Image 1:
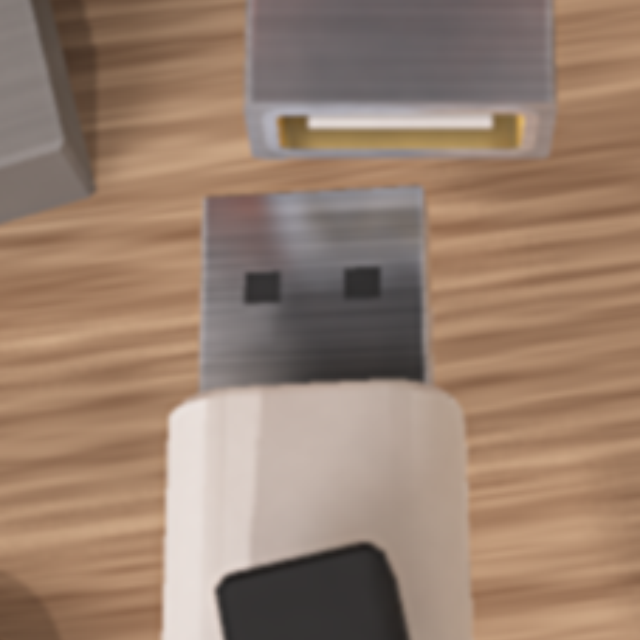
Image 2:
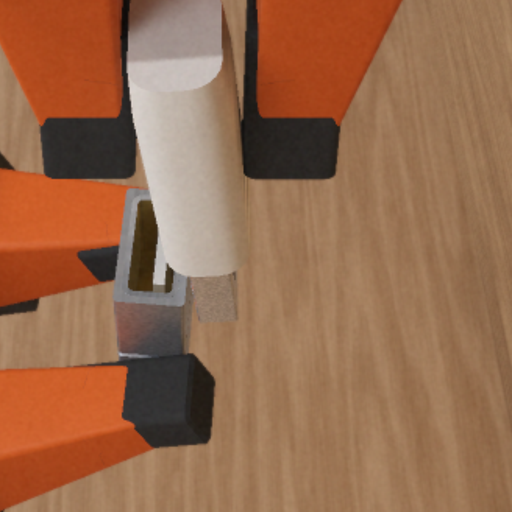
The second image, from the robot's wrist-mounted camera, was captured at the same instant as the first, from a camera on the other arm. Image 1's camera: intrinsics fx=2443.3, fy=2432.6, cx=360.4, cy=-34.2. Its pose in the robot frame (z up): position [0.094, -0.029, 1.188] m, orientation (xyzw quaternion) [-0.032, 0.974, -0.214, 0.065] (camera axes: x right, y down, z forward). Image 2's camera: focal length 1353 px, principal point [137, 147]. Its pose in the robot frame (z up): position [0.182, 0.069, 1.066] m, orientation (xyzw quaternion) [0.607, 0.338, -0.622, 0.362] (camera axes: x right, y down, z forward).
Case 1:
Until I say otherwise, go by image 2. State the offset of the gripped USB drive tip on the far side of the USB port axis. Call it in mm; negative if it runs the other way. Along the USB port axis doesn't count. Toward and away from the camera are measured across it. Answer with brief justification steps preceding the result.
Image 2: tip at [218, 277], USB port at [154, 245]
Image 1: tip at [317, 205], USB port at [400, 131]
Let g be the gap along the axis, d the offset away from image 2's camera, and s the offset to the right in image 2
s ≈ 7.4 mm
In image 2 it looks -4.0 mm out along the axis: 0.52 g + 0.85 d - 0.04 s = -4.0
In image 1 it looks 4.0 mm out along the axis: 0.94 g - 0.03 d + 0.35 s = 4.0
Solving: g = 1.3 mm, d = -5.2 mm
Answer: -5.2
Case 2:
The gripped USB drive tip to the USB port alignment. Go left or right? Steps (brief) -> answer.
Tip at [218, 277], USB port at [154, 245]
Gap along the axis ≈ 1.4 mm
Pushed straight in, it lands at [217, 283]
Its miss has a component of 63.0 px right
Scale that way ≈ 8.53 px/mm
Offset = 63.0 / 8.53 = 7.4 mm
Answer: left
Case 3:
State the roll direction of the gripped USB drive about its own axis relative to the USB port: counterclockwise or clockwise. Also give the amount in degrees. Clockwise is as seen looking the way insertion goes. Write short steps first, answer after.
Across its tip, its midline runs from [198, 278] to [237, 276]
Matched to the USB port, that would run from [198, 277] to [237, 278]
So it's rolled about 5° counterclockwise
Answer: 5° counterclockwise
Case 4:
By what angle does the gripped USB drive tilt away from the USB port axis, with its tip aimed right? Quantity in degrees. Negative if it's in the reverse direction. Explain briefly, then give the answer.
Tip at [218, 277]
30 mm back along its center line: [189, 117]
If it were straight, that would be at [223, 122]
The difference has a component of 33.3 px left
At about 10.27 px/mm, that's 33.3 / 10.27 = 3.2 mm
Its back end leans asin(3.2 / 30) = 6° that way, so its tip points right
Answer: 6
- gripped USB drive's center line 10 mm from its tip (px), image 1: [317, 378]
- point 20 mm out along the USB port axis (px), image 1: [400, 517]
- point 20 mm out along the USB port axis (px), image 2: [150, 147]
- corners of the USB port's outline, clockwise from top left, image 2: [138, 199], [181, 202], [171, 293], [127, 290]
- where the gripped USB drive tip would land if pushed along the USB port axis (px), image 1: [317, 182]
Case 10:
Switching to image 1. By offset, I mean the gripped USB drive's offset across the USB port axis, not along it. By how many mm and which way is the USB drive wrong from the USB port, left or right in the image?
4.4 mm left
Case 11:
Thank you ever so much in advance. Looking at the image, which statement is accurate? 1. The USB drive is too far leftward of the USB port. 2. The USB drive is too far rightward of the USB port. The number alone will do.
1
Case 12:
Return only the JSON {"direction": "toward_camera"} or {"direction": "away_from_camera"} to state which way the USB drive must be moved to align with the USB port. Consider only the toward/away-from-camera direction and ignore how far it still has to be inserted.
{"direction": "toward_camera"}
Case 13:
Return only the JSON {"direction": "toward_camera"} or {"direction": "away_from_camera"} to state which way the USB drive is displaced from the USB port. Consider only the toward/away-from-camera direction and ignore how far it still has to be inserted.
{"direction": "away_from_camera"}
